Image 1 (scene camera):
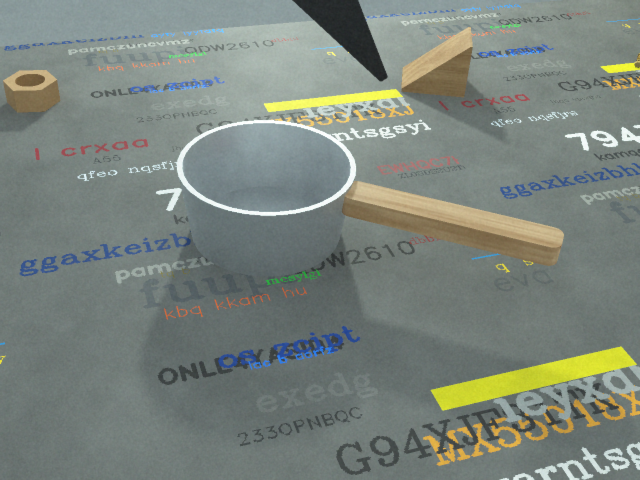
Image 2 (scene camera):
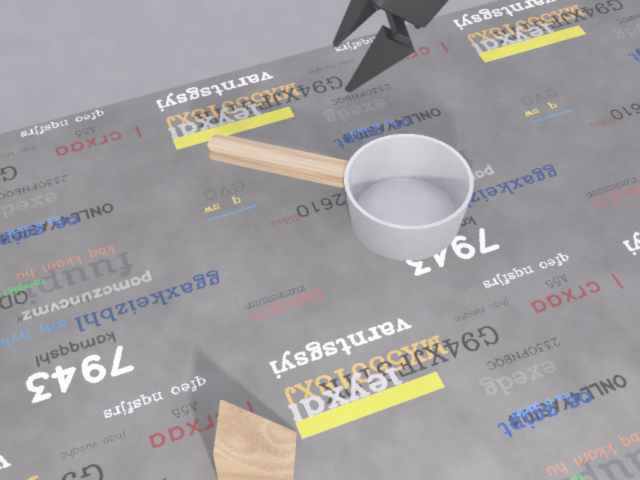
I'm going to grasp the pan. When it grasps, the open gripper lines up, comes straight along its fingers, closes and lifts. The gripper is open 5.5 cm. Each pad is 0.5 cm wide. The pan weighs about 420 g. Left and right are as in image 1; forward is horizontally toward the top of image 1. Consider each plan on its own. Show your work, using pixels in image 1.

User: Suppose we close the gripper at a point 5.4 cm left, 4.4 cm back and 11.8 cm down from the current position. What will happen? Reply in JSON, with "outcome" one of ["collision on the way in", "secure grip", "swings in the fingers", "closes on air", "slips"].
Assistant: Open fingertips: (266, 239) and (271, 298)
Their height above the table: 3.6 cm
Way in: a finger hits the pan at (244, 213).
Answer: {"outcome": "collision on the way in"}

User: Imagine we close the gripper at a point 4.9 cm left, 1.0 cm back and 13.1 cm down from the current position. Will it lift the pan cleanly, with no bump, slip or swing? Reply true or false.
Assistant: Open fingertips: (276, 223) and (282, 277)
Their height above the table: 2.3 cm
Way in: clear.
The fingers overlap it by 3.8 cm from their tips.
Width at the pads: 0.7 cm
Once gripped, the pads press on it about 10° from head-on.
Weight: about 420 g
Center of mass: (281, 207)
That's more twist than the pads can resist.
Answer: false
